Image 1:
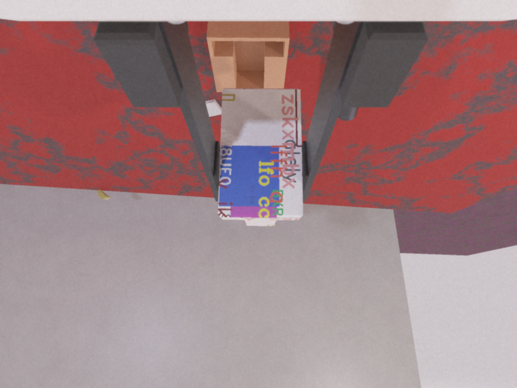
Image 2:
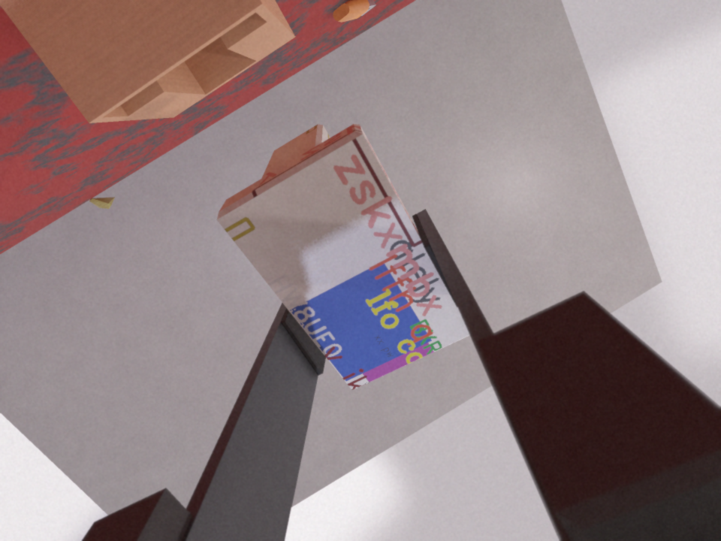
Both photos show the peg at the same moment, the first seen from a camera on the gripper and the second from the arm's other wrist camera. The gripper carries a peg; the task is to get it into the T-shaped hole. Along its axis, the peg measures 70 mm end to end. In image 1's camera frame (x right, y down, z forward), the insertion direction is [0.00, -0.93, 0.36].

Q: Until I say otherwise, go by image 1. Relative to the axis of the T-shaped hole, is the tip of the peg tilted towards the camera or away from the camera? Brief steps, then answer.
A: Tip at x=261, y=105
50 mm back along its center line: x=260, y=187
If it were straight, that would be at x=261, y=182
The difference has a component of 5.4 px away from the camera
At about 0.69 px/mm, that's 5.4 / 0.69 = 7.8 mm
Its rear end leans asin(7.8 / 50) = 9° that way, so its tip points towards the camera
Final answer: towards

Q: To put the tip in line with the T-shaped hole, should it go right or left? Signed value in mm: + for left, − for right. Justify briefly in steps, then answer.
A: Tip at x=261, y=105, T-shaped hole at x=249, y=68
Gap along the axis ≈ 27.7 mm
Pushed straight in, it lands at x=261, y=69
Its miss has a component of 12.1 px right
Scale that way ≈ 1.59 px/mm
Offset = 12.1 / 1.59 = 7.6 mm
Final answer: +7.6

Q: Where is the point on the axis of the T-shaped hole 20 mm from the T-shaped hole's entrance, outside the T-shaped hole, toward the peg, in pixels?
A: x=248, y=94

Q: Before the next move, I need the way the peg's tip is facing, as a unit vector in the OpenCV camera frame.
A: [0.01, -0.98, 0.21]

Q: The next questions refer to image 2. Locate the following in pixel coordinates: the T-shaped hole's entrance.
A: x=208, y=73

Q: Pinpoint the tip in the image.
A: x=290, y=152

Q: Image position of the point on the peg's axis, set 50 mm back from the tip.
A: x=375, y=283

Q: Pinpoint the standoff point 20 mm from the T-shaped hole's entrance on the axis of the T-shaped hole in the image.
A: x=252, y=142

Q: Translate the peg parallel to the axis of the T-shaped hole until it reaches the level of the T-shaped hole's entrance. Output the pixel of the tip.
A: x=232, y=57

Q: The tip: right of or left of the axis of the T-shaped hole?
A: right

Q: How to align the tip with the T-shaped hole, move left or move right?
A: left
